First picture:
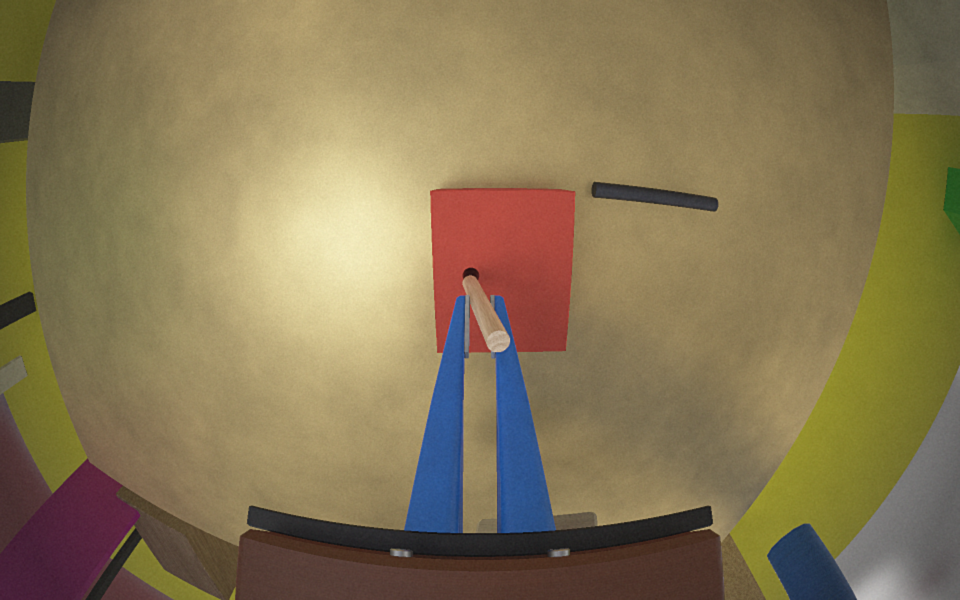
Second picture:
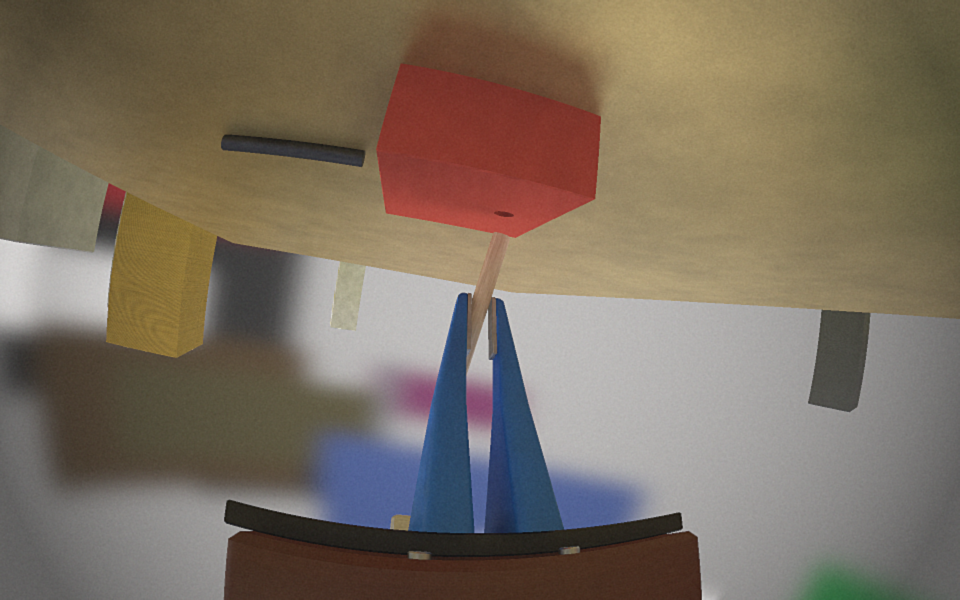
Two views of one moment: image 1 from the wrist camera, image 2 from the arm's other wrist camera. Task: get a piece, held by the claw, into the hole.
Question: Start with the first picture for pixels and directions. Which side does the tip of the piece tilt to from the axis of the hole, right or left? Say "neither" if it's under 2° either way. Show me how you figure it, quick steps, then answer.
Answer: Tip at (470, 283)
50 mm back along its center line: (494, 333)
If it were straight, that would be at (465, 335)
The difference has a component of 28.7 px right
At about 3.75 px/mm, that's 28.7 / 3.75 = 7.7 mm
Its tail end leans asin(7.7 / 50) = 9° that way, so its tip points left
Final answer: Left
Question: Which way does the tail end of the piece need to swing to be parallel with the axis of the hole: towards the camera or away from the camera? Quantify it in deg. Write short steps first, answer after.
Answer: Tip at (470, 283)
50 mm back along its center line: (494, 333)
If it were straight, that would be at (465, 335)
The difference has a component of 3.3 px towards the camera
At about 3.43 px/mm, that's 3.3 / 3.43 = 1.0 mm
Its tail end leans asin(1.0 / 50) = 1° that way, so its tip points away from the camera
Final answer: Away, 1°
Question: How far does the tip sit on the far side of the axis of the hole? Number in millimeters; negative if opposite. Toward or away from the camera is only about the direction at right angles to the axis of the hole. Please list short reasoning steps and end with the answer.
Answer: The first picture: tip at (470, 283), hole at (470, 275)
The second picture: tip at (501, 235), hole at (504, 214)
Let g be the gap along the axis, d the offset away from the first picture's camera, and s the offset to the right in the first picture
s ≈ 0.0 mm
In the first picture it looks 2.9 mm out along the axis: 0.26 g + 0.97 d = 2.9
In the second picture it looks 7.3 mm out along the axis: 0.97 g - 0.24 d - 0.09 s = 7.3
Solving: g = 7.8 mm, d = 0.9 mm
Final answer: 0.9
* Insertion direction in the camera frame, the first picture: [0.00, -0.32, 0.95]
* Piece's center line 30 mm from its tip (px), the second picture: (474, 320)
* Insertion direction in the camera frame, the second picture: [0.16, -0.99, 0.02]
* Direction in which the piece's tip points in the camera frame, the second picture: [0.30, -0.95, 0.05]
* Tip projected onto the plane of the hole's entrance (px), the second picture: (505, 213)
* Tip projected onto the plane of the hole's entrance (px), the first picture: (470, 277)
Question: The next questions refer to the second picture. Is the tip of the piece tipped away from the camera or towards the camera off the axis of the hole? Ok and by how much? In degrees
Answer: Away, 2°
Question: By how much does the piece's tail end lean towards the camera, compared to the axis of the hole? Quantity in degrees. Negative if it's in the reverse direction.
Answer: 2
